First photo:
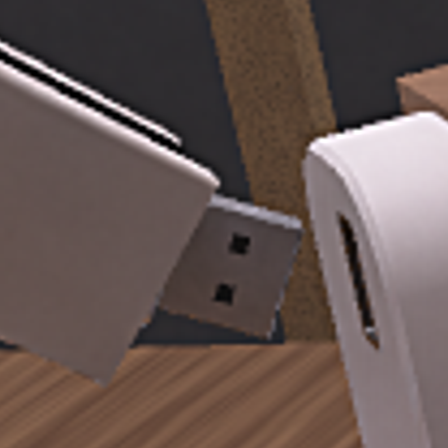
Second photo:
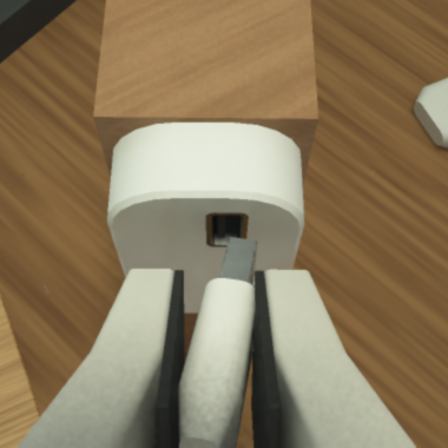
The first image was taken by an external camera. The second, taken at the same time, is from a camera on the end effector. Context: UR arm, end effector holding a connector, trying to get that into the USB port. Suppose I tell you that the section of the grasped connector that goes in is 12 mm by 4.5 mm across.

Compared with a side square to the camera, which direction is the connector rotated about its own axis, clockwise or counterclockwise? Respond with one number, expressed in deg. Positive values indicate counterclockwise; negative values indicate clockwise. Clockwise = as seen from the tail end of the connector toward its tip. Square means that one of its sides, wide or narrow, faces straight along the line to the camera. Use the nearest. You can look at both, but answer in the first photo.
-12
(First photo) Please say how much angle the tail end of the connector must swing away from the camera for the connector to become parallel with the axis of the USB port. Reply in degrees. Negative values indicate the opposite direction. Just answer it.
-1
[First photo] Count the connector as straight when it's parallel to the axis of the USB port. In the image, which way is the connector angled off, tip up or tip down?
Tip down
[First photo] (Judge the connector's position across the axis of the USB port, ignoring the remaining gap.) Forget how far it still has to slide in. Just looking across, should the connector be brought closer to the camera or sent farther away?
farther away
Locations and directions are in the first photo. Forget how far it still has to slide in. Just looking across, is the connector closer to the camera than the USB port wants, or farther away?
closer
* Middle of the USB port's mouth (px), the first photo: [358, 281]
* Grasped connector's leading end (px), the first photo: [286, 279]
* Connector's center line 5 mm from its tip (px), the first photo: [238, 266]
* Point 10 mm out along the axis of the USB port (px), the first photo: [265, 307]
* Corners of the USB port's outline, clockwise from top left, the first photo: [339, 218], [351, 229], [378, 344], [365, 331]
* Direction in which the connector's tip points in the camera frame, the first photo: [0.93, 0.26, 0.28]
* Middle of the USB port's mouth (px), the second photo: [226, 230]
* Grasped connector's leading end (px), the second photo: [241, 267]
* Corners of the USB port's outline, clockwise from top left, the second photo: [211, 214], [242, 215], [240, 245], [211, 244]
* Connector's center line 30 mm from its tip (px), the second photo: [208, 418]
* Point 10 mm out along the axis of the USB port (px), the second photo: [226, 287]
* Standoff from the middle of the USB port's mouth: 7.7 mm
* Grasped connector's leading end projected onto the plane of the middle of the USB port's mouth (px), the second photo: [240, 223]
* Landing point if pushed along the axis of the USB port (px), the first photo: [358, 259]
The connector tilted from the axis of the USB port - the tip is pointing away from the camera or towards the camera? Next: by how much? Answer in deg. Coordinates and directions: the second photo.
Away, 30 degrees
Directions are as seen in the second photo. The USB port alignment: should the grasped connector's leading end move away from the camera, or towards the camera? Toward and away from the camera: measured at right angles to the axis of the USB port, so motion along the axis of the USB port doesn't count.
Away
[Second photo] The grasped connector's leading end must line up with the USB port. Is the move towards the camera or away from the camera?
Away
